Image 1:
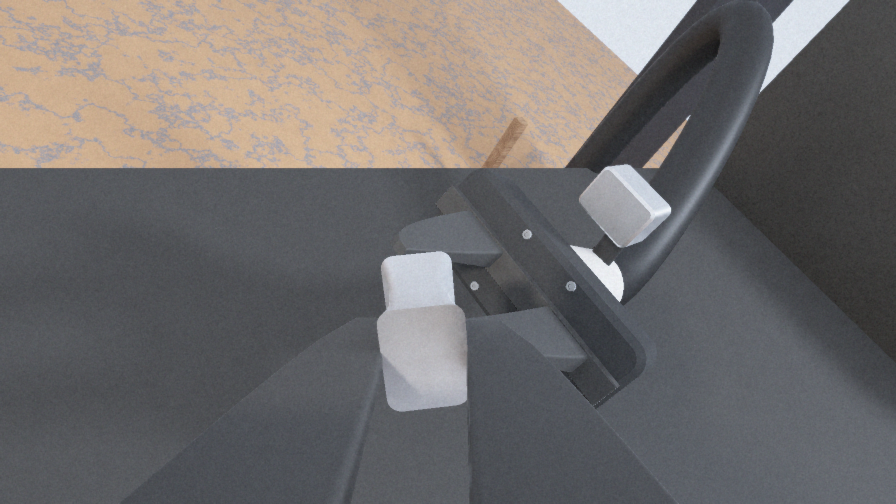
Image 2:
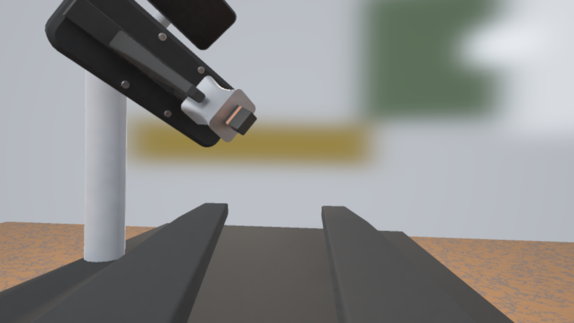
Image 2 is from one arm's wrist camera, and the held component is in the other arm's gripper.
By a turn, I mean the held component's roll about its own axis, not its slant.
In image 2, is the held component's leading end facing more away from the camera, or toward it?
toward
